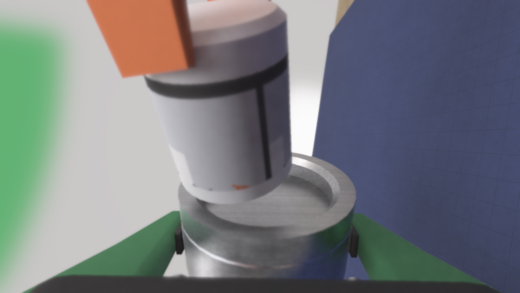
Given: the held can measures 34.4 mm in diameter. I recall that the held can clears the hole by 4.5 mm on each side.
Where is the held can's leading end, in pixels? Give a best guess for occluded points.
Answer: [237, 166]

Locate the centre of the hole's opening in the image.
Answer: [266, 181]

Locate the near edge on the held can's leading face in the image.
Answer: [236, 203]

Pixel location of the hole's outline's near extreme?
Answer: [270, 221]

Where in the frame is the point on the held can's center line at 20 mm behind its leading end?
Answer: [226, 110]

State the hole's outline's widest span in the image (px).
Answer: 133

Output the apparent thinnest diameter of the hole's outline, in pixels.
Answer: 65

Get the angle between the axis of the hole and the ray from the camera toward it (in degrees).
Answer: 62

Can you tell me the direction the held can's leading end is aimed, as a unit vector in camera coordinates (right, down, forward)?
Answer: [0.10, 0.80, 0.59]

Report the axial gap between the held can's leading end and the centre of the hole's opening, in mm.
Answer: 7.3

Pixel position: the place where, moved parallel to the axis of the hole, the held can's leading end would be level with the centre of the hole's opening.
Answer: [237, 187]

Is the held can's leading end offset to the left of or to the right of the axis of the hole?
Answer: Left

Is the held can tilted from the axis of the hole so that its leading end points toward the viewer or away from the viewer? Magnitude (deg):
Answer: 15 degrees away

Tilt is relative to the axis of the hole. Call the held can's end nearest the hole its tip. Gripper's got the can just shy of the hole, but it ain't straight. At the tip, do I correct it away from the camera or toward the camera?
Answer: Toward

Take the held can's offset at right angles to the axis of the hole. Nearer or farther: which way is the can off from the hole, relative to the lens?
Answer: Nearer

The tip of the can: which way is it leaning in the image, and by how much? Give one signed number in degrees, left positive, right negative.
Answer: -6°

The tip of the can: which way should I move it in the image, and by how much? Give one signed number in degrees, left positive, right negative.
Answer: 6°
